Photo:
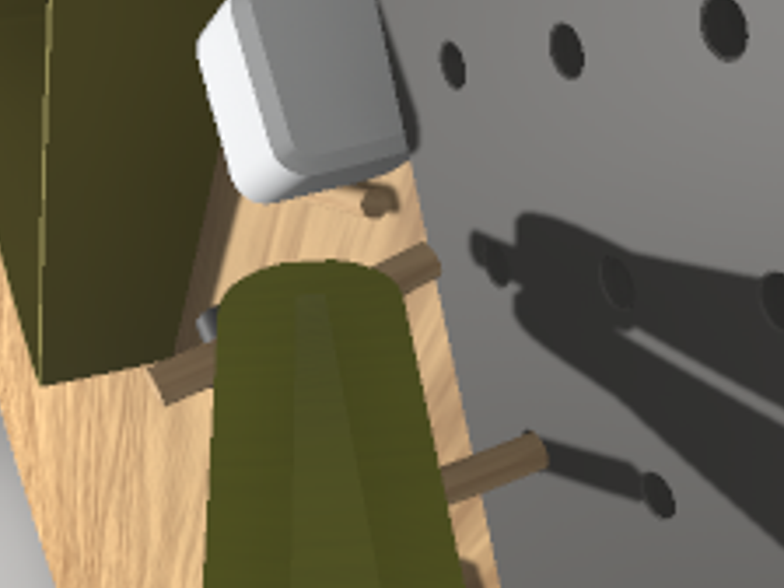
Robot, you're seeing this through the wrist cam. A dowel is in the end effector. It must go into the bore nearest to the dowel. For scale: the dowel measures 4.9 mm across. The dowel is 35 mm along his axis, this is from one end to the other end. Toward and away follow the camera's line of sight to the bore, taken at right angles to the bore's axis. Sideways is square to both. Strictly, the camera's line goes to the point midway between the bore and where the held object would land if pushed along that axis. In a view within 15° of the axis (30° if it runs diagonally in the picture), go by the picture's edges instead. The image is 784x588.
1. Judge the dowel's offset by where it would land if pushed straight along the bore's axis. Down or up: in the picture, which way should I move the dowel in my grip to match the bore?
down

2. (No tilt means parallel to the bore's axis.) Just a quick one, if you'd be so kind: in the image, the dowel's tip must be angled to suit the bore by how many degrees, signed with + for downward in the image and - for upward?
+10°

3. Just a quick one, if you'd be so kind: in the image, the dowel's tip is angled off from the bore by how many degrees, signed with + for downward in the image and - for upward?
-10°

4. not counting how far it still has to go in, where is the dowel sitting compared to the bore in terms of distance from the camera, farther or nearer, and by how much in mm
farther, 6.4 mm
